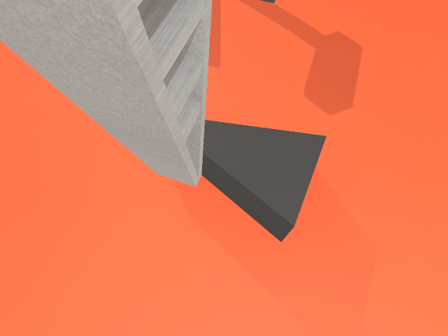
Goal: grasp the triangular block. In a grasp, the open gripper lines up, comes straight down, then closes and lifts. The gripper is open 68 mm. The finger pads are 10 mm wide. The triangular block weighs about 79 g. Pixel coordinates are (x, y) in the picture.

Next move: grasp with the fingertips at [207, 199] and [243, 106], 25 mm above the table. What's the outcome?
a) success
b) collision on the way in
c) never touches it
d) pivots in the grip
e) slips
a
